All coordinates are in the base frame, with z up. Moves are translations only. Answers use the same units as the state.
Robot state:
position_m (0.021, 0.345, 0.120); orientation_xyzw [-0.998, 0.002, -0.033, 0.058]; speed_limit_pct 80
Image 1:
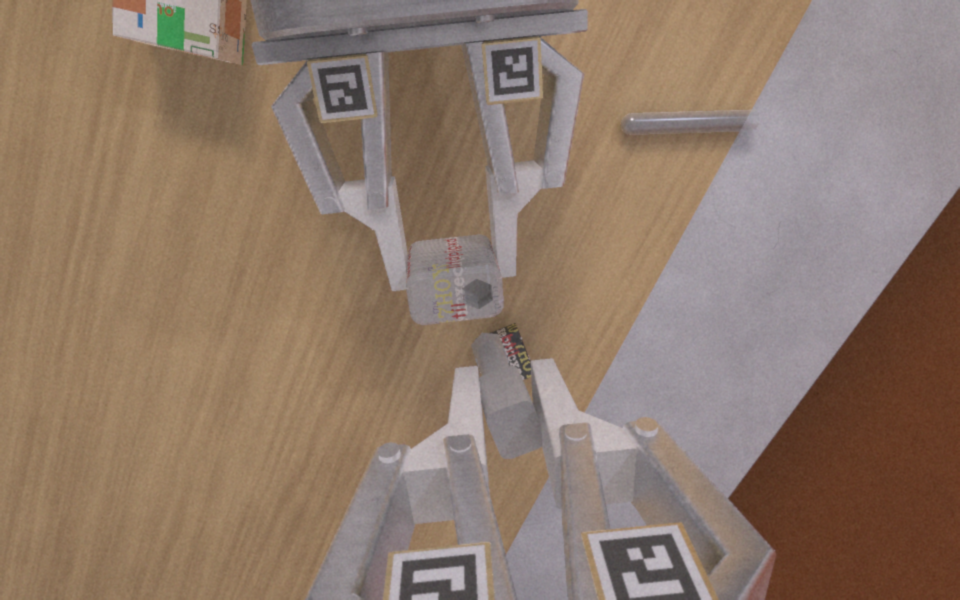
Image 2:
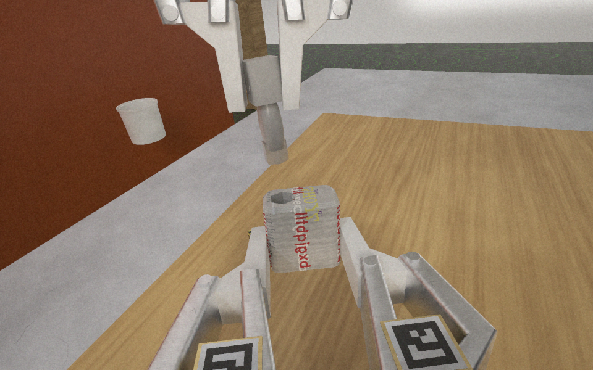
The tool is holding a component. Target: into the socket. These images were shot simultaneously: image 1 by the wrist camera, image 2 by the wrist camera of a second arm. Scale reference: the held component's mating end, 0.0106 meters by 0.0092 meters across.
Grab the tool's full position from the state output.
(0.021, 0.345, 0.120)
